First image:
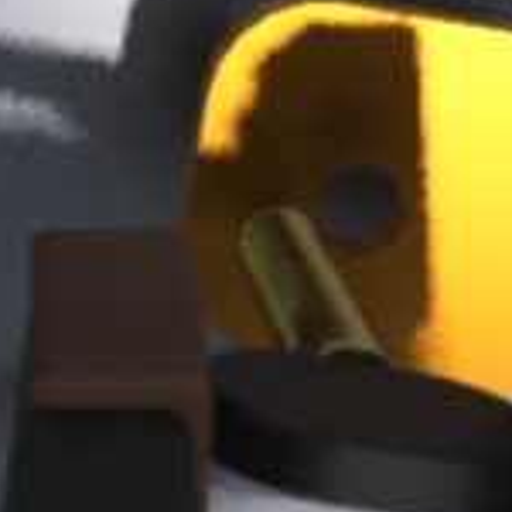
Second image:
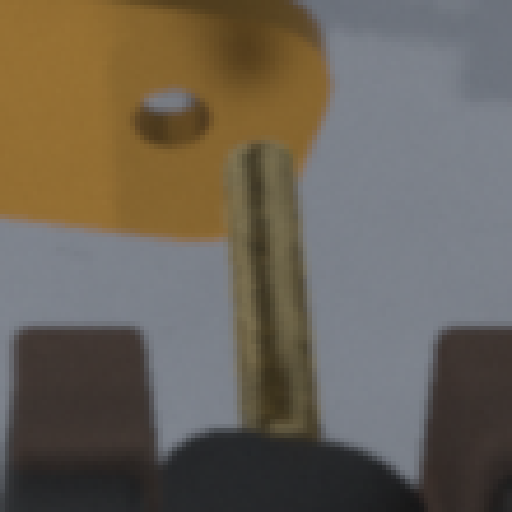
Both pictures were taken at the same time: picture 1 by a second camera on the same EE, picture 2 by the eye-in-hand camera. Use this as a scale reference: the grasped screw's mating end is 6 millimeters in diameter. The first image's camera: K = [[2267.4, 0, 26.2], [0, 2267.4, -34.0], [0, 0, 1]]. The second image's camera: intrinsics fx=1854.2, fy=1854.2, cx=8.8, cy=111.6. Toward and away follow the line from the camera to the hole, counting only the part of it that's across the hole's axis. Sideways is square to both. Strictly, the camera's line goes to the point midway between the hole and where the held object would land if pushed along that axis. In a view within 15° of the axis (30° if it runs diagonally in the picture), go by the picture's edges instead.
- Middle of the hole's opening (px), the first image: [361, 211]
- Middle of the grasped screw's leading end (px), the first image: [278, 246]
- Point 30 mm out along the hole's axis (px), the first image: [440, 349]
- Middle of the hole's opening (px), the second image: [172, 120]
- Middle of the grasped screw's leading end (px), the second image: [259, 163]
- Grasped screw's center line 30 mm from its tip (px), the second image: [284, 468]
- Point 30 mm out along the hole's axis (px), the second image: [193, 407]
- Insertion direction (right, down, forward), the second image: [0.01, -0.69, 0.72]
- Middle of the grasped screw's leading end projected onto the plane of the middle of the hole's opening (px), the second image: [253, 113]
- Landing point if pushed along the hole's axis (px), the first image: [268, 223]
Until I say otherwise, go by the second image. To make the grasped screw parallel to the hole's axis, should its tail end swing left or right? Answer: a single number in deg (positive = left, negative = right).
-1.5
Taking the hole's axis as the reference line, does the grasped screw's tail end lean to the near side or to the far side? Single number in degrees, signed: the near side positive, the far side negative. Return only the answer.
0.2
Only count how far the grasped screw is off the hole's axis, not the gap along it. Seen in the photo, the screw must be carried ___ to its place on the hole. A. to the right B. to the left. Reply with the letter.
B
